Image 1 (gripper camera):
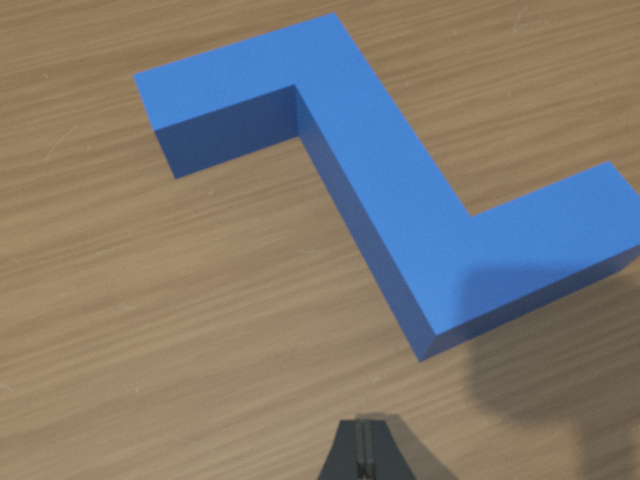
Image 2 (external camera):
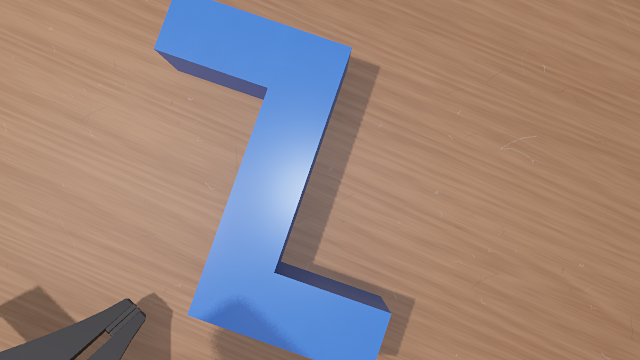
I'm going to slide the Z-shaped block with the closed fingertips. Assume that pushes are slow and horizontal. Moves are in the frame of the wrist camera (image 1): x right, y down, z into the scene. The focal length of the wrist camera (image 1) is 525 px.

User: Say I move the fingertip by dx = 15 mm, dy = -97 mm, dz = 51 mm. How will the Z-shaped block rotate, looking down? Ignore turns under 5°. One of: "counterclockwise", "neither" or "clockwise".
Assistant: counterclockwise

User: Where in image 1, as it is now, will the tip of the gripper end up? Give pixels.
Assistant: [391, 123]

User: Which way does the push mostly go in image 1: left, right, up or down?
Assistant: up

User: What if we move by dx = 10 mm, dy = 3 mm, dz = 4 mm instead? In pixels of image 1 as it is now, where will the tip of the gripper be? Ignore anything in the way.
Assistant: [393, 431]
